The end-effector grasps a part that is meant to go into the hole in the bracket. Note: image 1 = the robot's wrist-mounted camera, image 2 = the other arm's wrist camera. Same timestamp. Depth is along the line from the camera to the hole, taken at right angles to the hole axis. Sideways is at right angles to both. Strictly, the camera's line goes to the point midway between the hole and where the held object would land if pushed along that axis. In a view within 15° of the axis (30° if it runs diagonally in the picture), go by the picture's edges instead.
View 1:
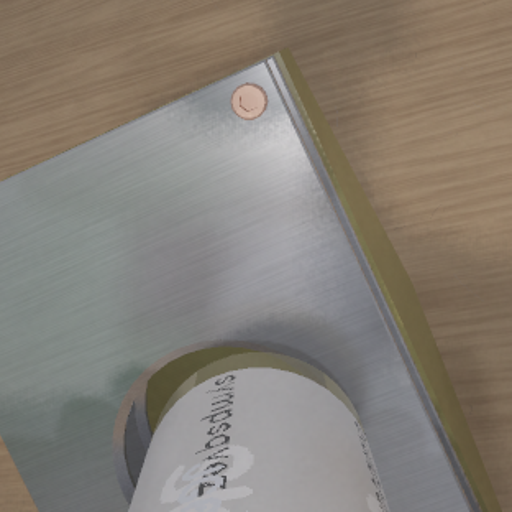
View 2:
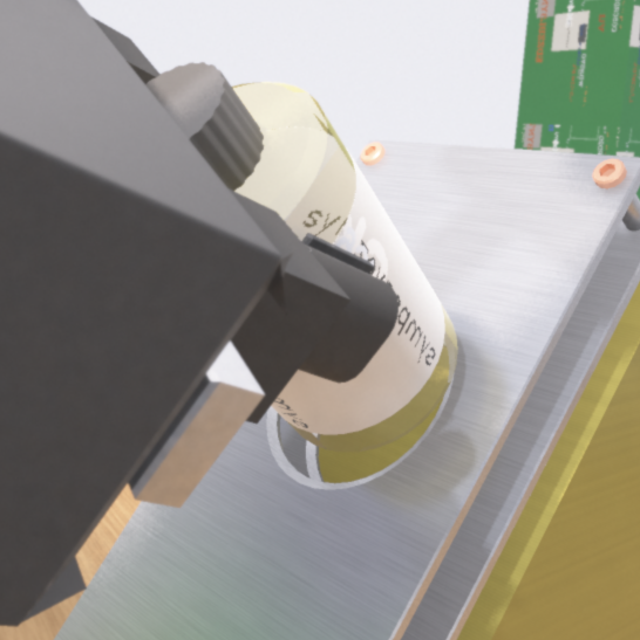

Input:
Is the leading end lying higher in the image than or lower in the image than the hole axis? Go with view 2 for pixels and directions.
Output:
higher
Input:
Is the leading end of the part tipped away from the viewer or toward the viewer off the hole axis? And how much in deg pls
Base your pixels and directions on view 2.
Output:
away, 7°
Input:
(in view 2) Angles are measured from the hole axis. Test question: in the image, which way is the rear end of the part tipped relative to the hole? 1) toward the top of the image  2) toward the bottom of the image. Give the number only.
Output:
1
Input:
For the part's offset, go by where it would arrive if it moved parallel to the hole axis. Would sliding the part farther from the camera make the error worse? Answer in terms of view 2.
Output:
No
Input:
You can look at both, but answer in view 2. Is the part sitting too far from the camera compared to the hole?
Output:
No
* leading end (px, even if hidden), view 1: [259, 454]
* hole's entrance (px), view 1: [231, 456]
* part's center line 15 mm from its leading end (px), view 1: [259, 501]
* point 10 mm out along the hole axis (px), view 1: [223, 490]
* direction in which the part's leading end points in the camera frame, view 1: [0.00, -0.02, 1.00]
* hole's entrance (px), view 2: [355, 387]
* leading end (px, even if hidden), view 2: [369, 370]
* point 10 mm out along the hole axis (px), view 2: [330, 363]
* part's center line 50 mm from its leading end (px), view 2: [251, 217]
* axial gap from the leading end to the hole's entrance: 7 mm
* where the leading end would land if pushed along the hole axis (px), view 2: [387, 387]
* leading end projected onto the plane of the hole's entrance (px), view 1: [263, 432]
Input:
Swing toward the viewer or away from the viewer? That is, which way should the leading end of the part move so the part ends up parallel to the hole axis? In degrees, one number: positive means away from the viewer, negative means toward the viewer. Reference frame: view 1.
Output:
-7
